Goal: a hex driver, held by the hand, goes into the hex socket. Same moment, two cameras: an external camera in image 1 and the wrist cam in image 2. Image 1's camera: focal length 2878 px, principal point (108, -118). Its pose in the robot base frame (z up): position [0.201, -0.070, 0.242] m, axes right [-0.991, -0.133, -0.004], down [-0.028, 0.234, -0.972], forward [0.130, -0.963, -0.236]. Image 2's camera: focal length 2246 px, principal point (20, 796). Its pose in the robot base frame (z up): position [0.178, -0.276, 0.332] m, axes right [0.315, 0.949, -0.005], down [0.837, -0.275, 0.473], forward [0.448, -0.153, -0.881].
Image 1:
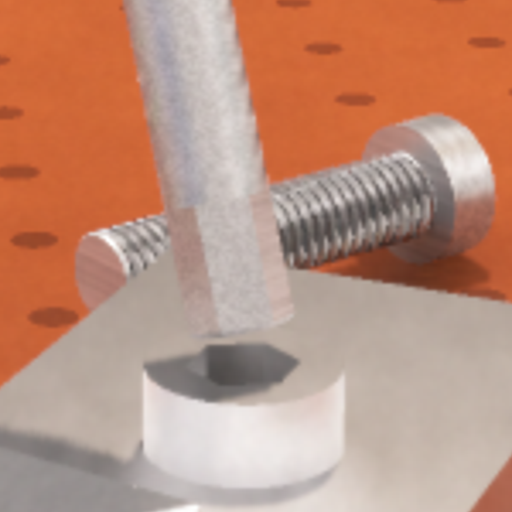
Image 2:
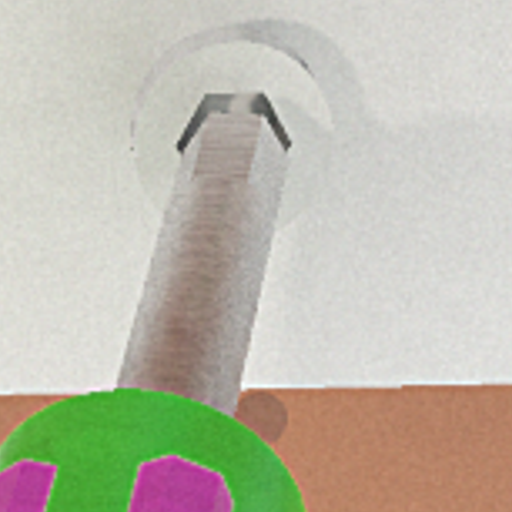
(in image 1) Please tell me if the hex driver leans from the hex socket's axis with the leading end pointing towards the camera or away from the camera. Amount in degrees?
18° towards

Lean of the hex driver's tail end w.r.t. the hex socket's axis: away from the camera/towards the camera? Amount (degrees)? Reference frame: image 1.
18° away

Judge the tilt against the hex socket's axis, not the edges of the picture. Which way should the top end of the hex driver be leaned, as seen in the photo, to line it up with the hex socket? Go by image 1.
Right

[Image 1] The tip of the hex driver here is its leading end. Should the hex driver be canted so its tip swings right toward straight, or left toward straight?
Left

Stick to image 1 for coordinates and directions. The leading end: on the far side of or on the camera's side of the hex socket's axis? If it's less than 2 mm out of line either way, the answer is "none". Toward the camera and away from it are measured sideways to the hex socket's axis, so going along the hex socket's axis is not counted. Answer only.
none

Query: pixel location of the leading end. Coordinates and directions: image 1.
(243, 330)

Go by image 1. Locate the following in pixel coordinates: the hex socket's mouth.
(243, 363)

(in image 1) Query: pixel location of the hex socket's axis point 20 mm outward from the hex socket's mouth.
(245, 112)

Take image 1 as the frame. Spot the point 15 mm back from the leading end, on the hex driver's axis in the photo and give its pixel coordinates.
(204, 134)

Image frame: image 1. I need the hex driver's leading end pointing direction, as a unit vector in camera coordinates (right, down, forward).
[0.19, 0.98, -0.08]

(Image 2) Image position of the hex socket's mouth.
(233, 144)

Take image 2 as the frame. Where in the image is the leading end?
(236, 152)

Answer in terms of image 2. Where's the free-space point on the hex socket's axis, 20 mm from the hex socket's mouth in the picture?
(256, 207)

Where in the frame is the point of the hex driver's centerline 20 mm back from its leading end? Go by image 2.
(199, 300)

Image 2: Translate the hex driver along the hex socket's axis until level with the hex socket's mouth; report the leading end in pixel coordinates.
(233, 145)

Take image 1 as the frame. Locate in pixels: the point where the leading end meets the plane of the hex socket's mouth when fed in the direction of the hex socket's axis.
(243, 363)
